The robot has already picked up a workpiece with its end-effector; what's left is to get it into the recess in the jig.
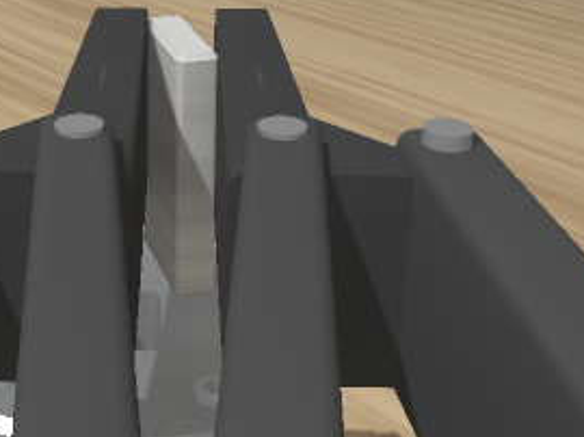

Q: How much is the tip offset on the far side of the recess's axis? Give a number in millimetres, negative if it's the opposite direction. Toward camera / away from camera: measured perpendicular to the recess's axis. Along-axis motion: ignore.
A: -5
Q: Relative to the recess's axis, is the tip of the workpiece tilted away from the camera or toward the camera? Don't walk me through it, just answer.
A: away
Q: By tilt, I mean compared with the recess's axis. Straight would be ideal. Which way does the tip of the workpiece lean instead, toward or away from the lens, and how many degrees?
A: Away from the lens, 4°
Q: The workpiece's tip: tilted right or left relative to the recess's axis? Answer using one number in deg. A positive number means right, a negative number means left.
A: 5
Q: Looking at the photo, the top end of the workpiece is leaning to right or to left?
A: left
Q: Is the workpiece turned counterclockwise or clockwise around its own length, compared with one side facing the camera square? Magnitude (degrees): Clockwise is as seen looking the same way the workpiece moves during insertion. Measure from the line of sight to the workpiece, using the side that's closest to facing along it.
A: 17° counterclockwise
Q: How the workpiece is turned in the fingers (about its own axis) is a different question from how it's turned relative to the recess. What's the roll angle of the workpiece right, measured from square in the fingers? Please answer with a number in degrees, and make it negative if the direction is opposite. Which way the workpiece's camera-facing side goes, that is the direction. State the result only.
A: 17
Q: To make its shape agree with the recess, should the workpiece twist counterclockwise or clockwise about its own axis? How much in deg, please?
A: 17° clockwise
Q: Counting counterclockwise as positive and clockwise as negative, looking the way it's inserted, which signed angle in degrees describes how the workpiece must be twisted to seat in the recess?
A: -17°
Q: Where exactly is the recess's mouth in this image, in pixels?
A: x=135, y=318
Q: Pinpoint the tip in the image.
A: x=178, y=268
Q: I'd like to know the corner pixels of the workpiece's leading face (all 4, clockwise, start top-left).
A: x=151, y=245, x=177, y=242, x=208, y=293, x=180, y=297
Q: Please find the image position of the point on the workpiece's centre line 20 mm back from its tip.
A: x=179, y=129
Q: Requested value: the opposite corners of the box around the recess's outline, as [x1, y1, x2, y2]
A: [108, 289, 161, 350]
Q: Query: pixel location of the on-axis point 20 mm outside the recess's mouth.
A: x=148, y=185
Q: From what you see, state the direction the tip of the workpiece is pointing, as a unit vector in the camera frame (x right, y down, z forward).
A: [0.00, 0.94, 0.35]
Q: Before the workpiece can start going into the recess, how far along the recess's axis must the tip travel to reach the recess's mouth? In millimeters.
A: 11 mm
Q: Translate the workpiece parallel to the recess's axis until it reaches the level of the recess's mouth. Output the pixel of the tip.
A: x=171, y=341
